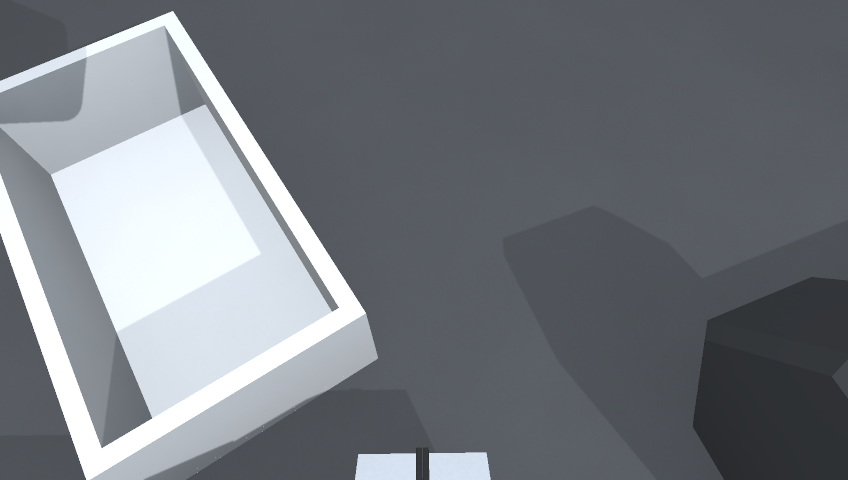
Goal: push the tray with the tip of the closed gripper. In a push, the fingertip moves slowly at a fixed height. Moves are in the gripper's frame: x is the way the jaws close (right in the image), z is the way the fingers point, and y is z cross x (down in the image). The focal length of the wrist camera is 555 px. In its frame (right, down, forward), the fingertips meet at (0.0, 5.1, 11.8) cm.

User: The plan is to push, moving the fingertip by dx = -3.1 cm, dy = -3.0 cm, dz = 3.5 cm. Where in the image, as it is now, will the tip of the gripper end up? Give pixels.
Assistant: (296, 279)

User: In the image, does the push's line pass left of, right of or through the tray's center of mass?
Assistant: Right of it

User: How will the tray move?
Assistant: It slides, and turns counterclockwise by about 10° (seen from above).

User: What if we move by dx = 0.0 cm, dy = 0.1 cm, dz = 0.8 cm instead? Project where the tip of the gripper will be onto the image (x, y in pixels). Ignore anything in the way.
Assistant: (422, 452)

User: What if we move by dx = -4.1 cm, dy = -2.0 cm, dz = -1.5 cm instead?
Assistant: (186, 460)

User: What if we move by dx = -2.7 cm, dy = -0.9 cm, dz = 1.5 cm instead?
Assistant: (305, 400)

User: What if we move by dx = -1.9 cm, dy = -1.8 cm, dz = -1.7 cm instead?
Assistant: (315, 475)
